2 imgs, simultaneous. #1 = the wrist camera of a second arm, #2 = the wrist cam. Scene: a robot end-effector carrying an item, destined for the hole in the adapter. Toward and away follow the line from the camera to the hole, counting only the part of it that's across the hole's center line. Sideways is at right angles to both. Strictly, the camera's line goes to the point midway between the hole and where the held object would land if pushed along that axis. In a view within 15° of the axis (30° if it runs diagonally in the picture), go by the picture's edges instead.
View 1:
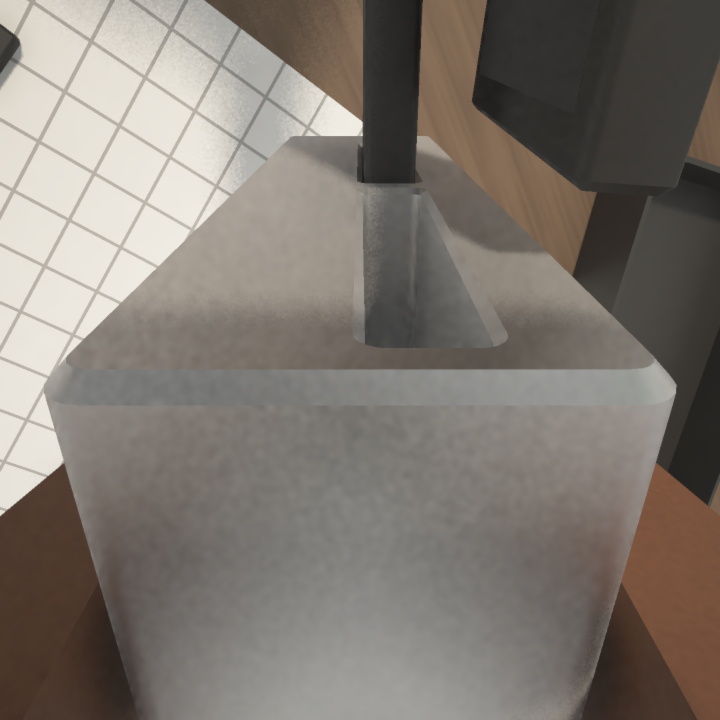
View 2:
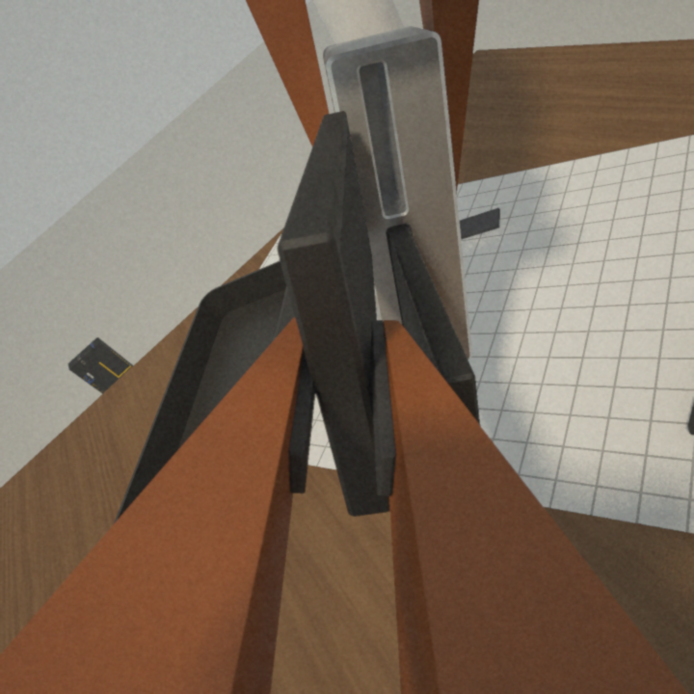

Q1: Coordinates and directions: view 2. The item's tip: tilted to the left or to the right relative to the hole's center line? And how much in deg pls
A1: Right, 3°

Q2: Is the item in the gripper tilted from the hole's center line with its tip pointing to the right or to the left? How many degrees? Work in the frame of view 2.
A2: Right, 3°

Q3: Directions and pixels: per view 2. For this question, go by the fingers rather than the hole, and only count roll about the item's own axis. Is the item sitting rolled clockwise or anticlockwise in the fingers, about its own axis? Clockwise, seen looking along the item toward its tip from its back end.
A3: Anticlockwise

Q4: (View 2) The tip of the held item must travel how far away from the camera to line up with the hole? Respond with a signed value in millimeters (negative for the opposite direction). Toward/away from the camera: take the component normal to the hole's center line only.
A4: -7.6

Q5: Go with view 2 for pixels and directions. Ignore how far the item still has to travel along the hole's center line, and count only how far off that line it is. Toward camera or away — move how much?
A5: 7.6 mm toward the camera.

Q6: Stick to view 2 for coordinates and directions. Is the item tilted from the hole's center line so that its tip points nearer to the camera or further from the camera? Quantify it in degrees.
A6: Further, 4°

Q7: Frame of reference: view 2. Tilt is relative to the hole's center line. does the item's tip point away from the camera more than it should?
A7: yes
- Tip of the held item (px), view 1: (537, 138)
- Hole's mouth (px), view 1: (404, 235)
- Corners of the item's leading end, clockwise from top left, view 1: (476, 108), (516, 111), (660, 196), (581, 190)
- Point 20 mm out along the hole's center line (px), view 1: (411, 14)
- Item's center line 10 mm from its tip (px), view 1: (558, 38)
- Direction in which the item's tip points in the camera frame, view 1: [-0.07, 0.86, 0.50]
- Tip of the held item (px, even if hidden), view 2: (348, 190)
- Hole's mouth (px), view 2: (384, 145)
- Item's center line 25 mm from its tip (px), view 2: (348, 209)
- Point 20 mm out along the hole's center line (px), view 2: (391, 158)
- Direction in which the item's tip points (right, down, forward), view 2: [0.01, -0.50, 0.87]
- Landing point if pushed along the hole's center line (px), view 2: (347, 183)
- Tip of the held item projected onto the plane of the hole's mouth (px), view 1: (528, 213)
